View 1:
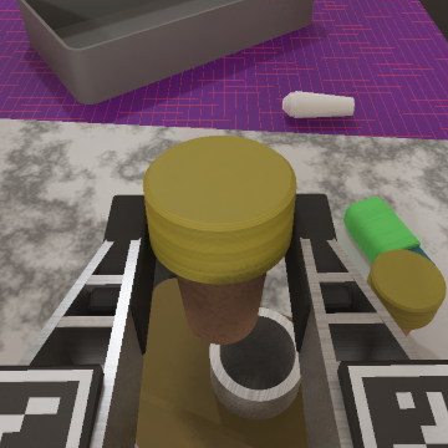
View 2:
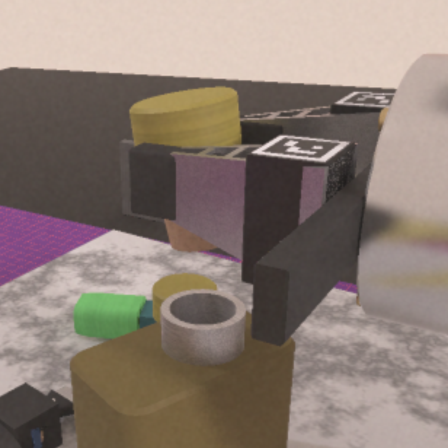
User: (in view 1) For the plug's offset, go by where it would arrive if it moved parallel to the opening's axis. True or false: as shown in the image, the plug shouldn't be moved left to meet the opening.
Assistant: True
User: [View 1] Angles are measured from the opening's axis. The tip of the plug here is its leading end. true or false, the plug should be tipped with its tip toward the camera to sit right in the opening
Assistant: false
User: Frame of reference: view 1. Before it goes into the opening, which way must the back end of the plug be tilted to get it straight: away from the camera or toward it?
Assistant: The back end must be tilted 8° toward the camera.
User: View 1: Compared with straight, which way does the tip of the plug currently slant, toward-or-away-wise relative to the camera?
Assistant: Toward the camera
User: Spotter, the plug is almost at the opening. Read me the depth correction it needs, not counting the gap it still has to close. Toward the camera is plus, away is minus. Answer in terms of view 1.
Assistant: -4.8 mm
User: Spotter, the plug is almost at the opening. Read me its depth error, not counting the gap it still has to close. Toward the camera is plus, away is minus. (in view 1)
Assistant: +4.8 mm
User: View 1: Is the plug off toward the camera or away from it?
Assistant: toward
